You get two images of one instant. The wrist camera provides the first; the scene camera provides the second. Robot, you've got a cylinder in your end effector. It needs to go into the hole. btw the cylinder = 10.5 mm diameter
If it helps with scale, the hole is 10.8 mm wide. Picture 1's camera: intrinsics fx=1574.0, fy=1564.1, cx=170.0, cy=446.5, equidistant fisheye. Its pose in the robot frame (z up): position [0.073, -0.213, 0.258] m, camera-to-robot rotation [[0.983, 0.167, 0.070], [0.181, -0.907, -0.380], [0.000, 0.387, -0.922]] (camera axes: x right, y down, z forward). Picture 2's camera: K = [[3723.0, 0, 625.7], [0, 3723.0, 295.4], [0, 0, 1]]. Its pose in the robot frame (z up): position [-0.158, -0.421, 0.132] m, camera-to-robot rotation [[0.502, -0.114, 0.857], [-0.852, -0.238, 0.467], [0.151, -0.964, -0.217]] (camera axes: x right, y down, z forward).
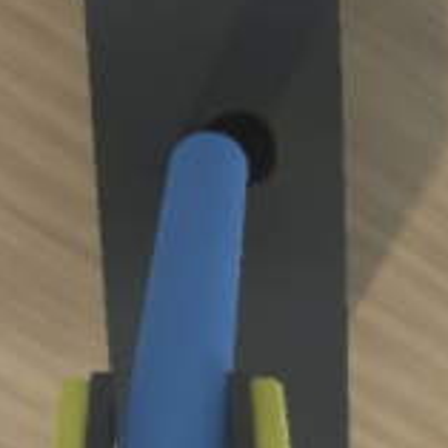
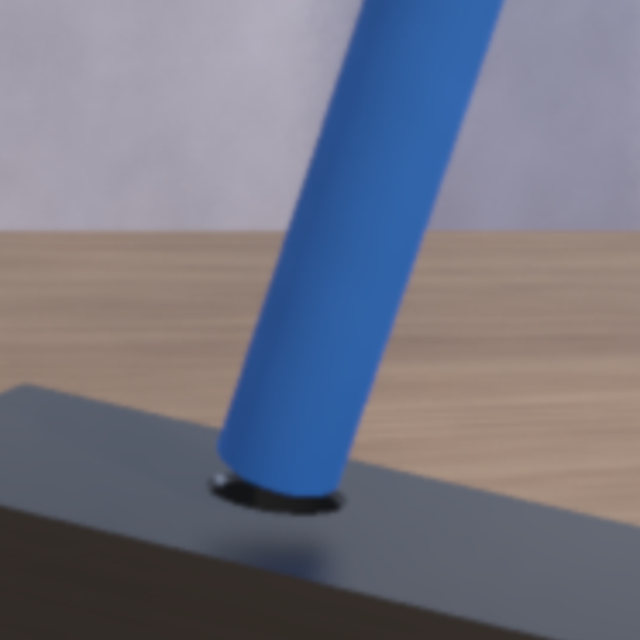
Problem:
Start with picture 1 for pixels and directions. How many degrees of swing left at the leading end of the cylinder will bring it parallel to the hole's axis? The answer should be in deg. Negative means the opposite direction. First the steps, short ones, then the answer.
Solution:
Leading end at (208, 167)
50 mm back along its center line: (184, 359)
If it were straight, that would be at (219, 268)
The difference has a component of 34.1 px left
At about 9.3 px/mm, that's 34.1 / 9.3 = 3.7 mm
Its rear end leans asin(3.7 / 50) = 4° that way, so its leading end points right
Final answer: 4
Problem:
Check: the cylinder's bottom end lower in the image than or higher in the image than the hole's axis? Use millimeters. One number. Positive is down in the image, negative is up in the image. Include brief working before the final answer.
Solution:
Leading end at (208, 167), hole at (237, 150)
Gap along the axis ≈ 3.8 mm
Pushed straight in, it lands at (207, 161)
Its miss has a component of 10.6 px down in the image
Scale that way ≈ 6.97 px/mm
Offset = 10.6 / 6.97 = 1.5 mm
Final answer: 1.5
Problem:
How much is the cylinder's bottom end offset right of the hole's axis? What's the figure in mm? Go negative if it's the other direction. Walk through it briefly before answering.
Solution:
Leading end at (208, 167), hole at (237, 150)
Gap along the axis ≈ 3.8 mm
Pushed straight in, it lands at (207, 161)
Its miss has a component of 29.9 px left
Scale that way ≈ 7.21 px/mm
Offset = 29.9 / 7.21 = 4.1 mm
Final answer: -4.1
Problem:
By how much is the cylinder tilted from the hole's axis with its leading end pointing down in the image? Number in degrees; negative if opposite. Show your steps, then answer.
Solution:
Leading end at (208, 167)
50 mm back along its center line: (184, 359)
If it were straight, that would be at (219, 268)
The difference has a component of 95.1 px down in the image
At about 8.79 px/mm, that's 95.1 / 8.79 = 10.8 mm
Its rear end leans asin(10.8 / 50) = 12° that way, so its leading end points up in the image
Final answer: -12
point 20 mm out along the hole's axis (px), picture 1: (244, 183)
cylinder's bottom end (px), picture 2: (278, 463)
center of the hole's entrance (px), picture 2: (276, 493)
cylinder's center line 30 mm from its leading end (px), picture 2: (388, 134)
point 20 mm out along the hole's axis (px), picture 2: (308, 260)
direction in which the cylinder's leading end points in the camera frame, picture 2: [-0.32, 0.88, 0.35]
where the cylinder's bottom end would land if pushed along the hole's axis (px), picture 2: (272, 507)
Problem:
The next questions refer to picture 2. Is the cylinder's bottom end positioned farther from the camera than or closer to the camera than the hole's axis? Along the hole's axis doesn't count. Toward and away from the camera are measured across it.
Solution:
closer
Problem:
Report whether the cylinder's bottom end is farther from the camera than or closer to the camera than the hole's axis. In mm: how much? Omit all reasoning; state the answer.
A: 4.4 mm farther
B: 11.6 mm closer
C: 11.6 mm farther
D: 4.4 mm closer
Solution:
D
